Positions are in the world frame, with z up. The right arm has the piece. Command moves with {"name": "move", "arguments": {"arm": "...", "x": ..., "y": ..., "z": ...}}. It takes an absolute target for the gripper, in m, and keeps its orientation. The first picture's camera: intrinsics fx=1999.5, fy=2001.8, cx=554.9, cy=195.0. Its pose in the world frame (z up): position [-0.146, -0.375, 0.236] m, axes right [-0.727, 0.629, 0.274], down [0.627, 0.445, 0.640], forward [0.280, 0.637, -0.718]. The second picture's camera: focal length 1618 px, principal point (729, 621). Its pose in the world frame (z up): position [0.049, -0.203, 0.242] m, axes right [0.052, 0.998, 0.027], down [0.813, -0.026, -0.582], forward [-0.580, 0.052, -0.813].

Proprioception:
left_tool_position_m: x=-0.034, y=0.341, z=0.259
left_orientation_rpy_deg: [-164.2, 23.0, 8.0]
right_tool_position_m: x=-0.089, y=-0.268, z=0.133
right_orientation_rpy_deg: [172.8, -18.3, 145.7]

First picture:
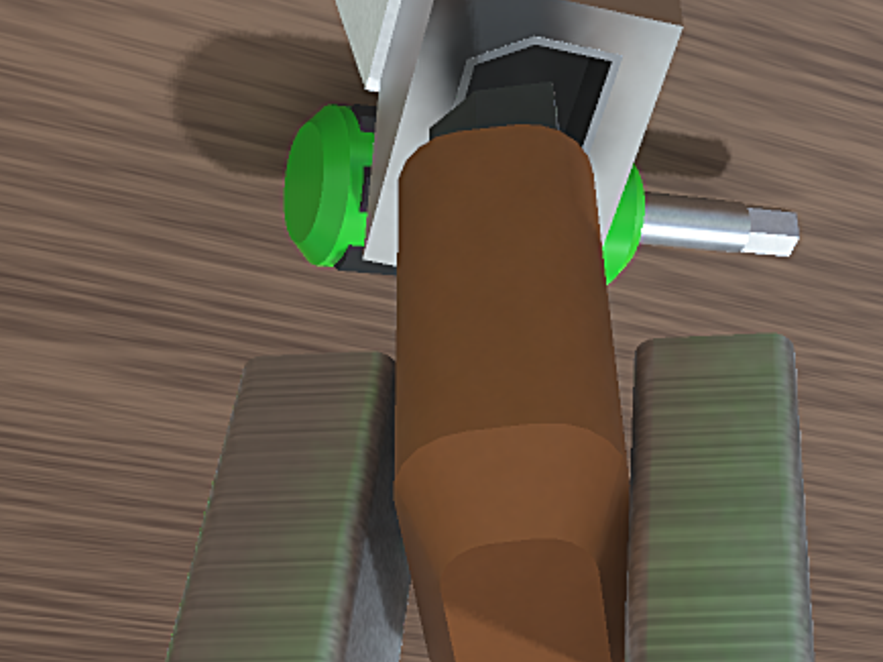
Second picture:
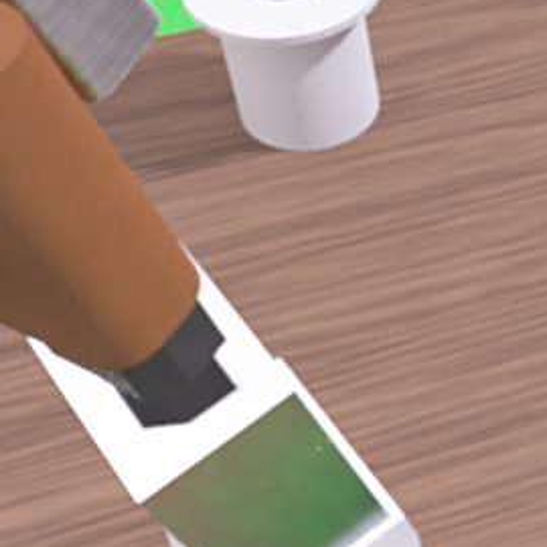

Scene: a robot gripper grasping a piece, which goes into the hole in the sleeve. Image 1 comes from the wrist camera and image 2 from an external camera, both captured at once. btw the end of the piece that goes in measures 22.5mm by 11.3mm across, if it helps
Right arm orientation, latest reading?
[172.8, -18.3, 145.7]
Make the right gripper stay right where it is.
{"name": "move", "arguments": {"arm": "right", "x": -0.089, "y": -0.268, "z": 0.133}}
